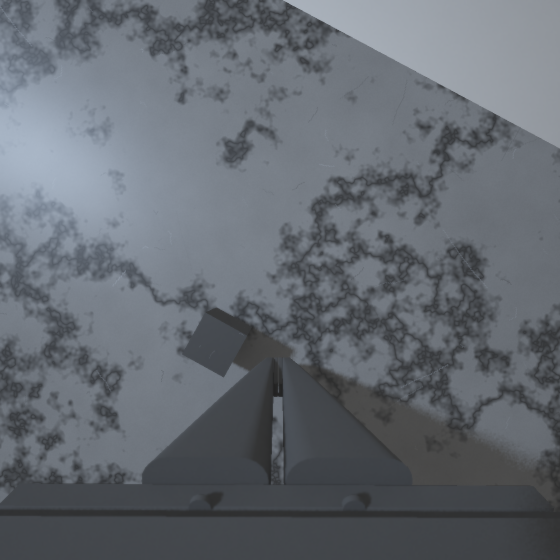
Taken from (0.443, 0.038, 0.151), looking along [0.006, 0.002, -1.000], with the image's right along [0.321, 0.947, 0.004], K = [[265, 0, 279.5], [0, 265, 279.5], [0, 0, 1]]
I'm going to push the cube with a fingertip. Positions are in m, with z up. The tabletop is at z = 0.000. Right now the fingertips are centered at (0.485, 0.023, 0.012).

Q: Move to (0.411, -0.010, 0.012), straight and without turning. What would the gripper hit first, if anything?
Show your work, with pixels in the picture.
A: Path of the gripper's tip: (278, 363) to (171, 250)
Height above the table: 0.012 m to 0.012 m
After 0.013 m, a finger hits the cube at (240, 345).
Answer: The cube
